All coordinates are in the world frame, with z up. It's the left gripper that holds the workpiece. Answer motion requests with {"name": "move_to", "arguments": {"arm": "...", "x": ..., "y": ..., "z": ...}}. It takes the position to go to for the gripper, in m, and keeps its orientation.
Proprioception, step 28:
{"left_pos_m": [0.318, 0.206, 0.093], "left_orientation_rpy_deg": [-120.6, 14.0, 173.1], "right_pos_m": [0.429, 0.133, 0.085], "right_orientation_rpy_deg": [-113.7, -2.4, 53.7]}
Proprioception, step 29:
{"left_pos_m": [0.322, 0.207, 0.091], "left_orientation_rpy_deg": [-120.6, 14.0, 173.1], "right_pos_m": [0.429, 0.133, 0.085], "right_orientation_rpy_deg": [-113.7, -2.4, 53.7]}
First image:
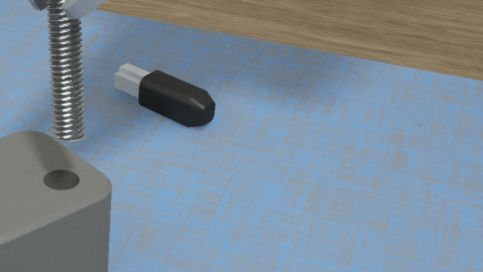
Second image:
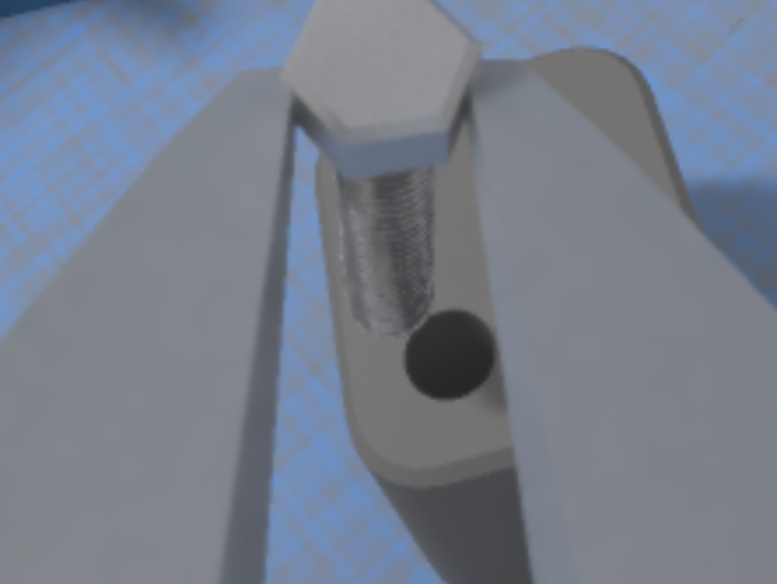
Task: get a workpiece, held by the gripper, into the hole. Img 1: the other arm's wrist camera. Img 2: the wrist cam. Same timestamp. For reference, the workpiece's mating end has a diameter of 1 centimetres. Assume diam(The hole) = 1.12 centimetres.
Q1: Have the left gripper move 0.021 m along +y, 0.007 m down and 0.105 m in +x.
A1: {"name": "move_to", "arguments": {"arm": "left", "x": 0.427, "y": 0.228, "z": 0.084}}
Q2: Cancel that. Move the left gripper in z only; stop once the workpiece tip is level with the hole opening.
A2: {"name": "move_to", "arguments": {"arm": "left", "x": 0.322, "y": 0.207, "z": 0.075}}
